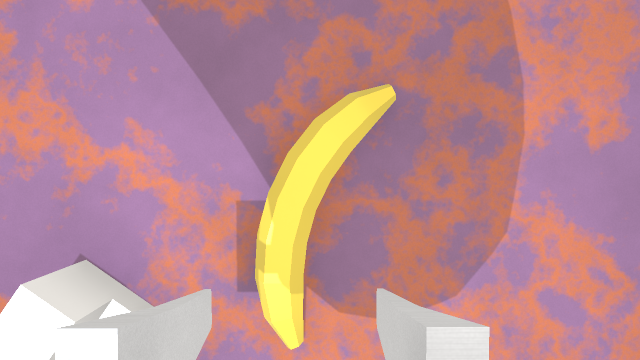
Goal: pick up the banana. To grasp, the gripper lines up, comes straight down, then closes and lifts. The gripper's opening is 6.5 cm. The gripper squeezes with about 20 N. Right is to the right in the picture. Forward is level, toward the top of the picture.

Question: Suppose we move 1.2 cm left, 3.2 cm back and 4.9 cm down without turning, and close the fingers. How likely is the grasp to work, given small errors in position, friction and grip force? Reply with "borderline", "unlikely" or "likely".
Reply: borderline
